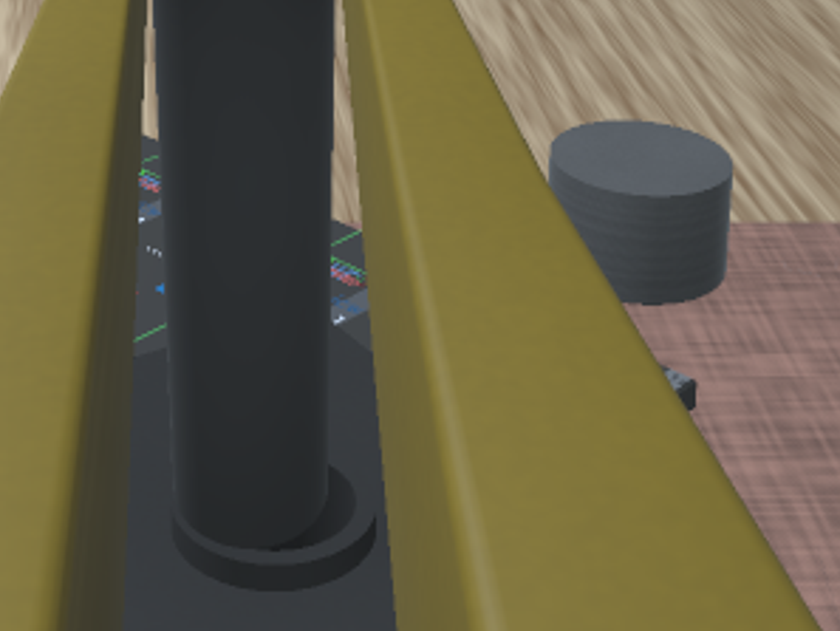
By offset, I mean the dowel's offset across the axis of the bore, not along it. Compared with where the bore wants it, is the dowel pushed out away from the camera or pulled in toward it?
Pulled in
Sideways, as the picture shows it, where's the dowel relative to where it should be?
Too far left
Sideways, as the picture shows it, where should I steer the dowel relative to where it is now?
Further right
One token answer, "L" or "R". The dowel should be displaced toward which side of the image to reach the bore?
R
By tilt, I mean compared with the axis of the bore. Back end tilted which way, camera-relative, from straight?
Toward the camera.
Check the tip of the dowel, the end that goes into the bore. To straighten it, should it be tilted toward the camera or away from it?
Toward the camera
